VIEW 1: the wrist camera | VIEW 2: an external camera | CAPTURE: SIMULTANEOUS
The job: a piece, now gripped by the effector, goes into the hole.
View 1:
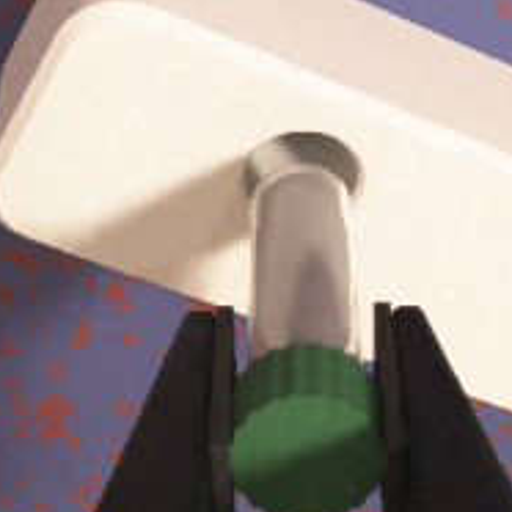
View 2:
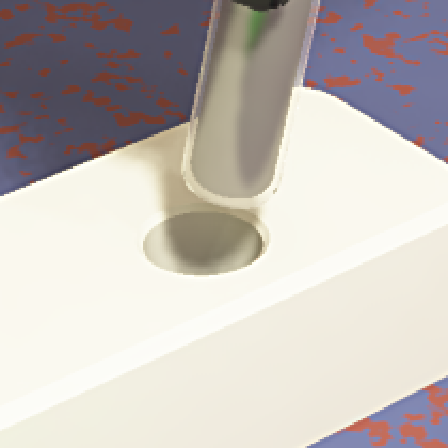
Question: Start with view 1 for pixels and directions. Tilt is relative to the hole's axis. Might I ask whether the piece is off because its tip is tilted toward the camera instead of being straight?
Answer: No
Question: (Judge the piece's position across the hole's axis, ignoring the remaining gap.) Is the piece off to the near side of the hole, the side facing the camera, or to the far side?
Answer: near
